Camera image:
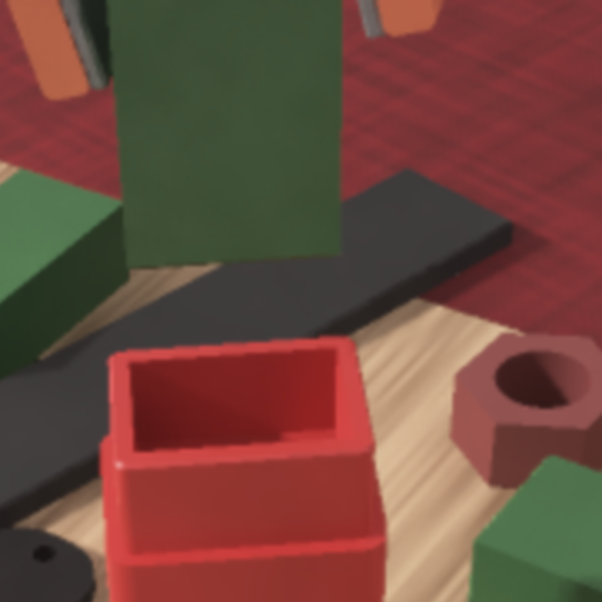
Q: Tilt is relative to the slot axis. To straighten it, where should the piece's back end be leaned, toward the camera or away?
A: It should be leaned toward the camera.

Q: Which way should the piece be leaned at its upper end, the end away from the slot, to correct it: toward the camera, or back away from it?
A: Toward the camera

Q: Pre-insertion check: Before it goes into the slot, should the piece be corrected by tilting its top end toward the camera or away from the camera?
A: Its top end should be tilted 6° toward the camera.

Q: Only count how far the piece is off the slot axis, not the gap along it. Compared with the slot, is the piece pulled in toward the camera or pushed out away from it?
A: Pushed out
